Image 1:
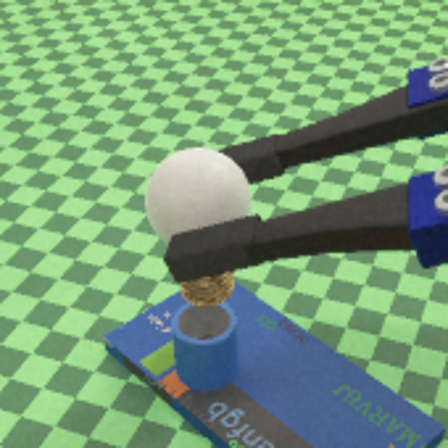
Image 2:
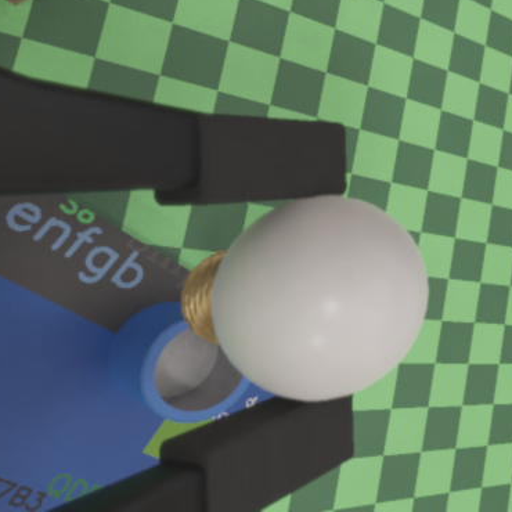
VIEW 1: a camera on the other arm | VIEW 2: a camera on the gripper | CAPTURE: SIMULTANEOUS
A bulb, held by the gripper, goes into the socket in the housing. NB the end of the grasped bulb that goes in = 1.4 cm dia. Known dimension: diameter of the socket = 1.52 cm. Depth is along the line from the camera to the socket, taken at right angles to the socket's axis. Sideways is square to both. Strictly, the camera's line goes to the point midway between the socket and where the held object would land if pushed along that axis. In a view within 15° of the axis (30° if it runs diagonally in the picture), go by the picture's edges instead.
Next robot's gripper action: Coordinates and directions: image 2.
Tilt the bulb's tail end 5° down in the image and 3° farther from the camera, pivoting on its leading end. Shift the bulb 11 mm down in the image and 12 mm farther from the camera. Then push it straight in.
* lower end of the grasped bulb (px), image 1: (207, 288)
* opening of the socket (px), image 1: (204, 320)
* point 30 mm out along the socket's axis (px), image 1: (198, 239)
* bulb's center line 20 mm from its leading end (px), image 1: (201, 230)
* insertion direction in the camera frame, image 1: [-0.01, 0.79, 0.62]
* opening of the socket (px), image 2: (202, 367)
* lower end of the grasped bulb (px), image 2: (229, 296)
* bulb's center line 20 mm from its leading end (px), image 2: (290, 295)
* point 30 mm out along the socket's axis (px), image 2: (277, 398)
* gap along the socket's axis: 27 mm
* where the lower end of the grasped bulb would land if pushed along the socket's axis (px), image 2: (166, 281)
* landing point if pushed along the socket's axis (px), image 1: (212, 362)
